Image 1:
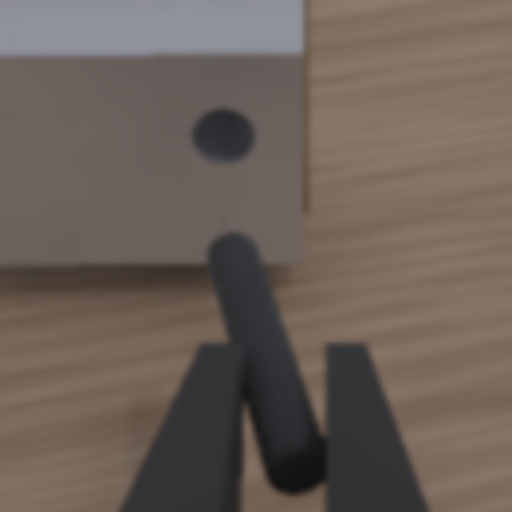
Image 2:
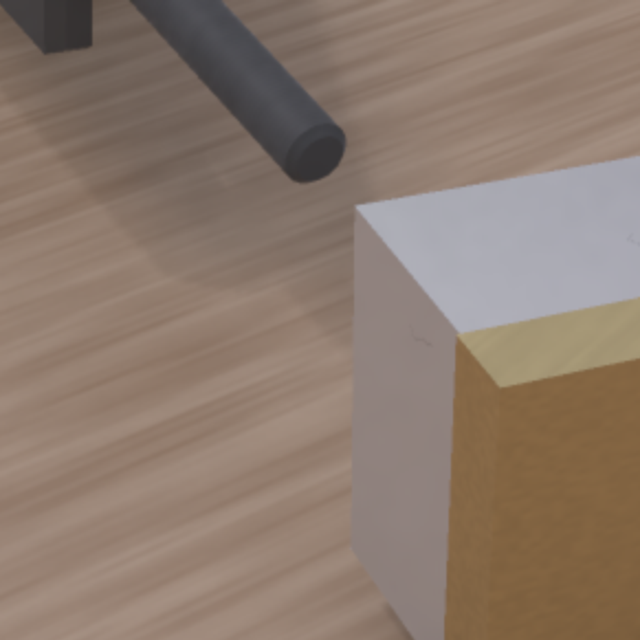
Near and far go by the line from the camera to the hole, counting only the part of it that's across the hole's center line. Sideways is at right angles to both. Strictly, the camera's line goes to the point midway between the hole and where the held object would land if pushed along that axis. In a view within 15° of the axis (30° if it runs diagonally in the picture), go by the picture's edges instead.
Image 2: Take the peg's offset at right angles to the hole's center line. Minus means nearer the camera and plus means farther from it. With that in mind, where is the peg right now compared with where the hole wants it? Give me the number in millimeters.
-1.4 mm
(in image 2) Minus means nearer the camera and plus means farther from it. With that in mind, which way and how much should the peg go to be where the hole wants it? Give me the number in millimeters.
+1.4 mm
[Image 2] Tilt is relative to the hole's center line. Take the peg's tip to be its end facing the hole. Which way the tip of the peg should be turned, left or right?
It should be turned to the left.
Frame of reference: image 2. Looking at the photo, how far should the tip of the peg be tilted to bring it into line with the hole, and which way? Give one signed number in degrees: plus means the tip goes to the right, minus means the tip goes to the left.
-2°
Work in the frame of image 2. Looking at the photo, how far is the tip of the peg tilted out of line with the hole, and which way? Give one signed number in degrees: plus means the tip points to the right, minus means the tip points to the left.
2°
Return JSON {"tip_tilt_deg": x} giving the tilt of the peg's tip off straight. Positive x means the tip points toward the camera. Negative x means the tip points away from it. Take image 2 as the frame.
{"tip_tilt_deg": -14}
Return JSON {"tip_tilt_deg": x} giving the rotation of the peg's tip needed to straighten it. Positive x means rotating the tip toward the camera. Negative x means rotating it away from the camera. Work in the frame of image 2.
{"tip_tilt_deg": 14}
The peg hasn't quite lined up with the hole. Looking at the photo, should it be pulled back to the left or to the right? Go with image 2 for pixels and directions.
It should be pulled back to the right.
